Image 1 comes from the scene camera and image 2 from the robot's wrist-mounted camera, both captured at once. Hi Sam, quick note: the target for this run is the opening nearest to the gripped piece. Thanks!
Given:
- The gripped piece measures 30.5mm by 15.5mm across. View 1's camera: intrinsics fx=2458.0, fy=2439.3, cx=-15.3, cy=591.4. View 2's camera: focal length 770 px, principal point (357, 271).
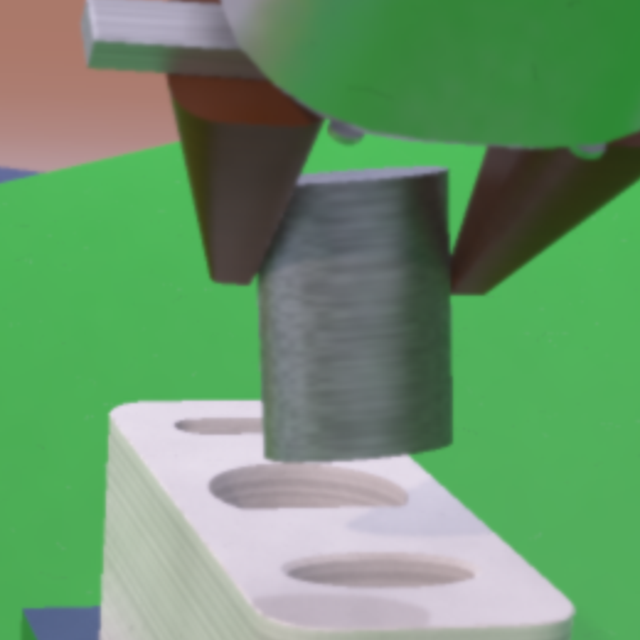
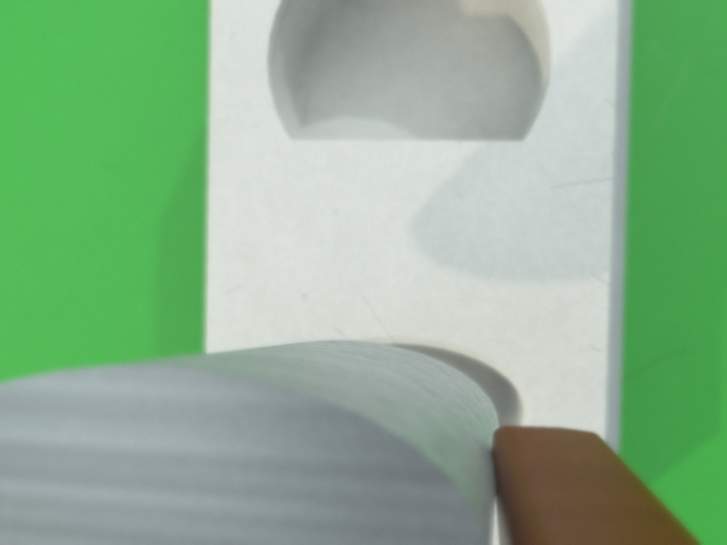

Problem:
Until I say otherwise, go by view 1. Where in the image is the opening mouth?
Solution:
(381, 569)

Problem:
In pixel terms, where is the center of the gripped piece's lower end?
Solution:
(358, 449)

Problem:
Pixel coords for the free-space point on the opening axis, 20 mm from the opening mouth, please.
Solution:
(391, 449)

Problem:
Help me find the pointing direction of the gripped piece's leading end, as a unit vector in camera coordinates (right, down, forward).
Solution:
[0.07, 0.96, 0.26]

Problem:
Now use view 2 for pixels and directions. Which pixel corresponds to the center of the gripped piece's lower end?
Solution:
(345, 417)

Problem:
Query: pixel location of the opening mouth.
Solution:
(399, 408)

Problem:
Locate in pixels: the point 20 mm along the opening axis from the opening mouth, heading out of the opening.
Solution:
(387, 448)

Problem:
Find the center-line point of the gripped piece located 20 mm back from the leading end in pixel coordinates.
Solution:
(290, 451)

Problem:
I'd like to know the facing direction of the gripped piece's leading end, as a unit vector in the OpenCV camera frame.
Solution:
[0.19, 0.06, 0.98]

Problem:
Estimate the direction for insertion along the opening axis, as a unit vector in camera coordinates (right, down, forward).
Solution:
[0.11, -0.03, 0.99]

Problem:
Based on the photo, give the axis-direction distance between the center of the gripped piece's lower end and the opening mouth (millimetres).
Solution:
19

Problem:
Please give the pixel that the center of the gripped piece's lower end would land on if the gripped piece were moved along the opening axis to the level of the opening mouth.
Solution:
(364, 384)

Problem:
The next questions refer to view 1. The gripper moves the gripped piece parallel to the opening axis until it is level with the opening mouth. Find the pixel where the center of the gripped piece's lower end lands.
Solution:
(349, 564)

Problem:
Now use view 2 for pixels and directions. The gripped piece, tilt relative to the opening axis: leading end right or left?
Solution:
Right

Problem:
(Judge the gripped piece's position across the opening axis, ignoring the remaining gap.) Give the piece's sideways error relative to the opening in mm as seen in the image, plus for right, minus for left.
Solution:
-4 mm

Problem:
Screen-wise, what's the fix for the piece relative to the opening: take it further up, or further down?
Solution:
Take it further down on the screen.

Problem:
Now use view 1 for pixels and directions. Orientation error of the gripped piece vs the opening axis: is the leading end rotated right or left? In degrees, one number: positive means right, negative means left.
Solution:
6

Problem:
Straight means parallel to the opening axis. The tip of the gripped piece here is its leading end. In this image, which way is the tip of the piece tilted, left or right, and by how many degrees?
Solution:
Right, 6 degrees
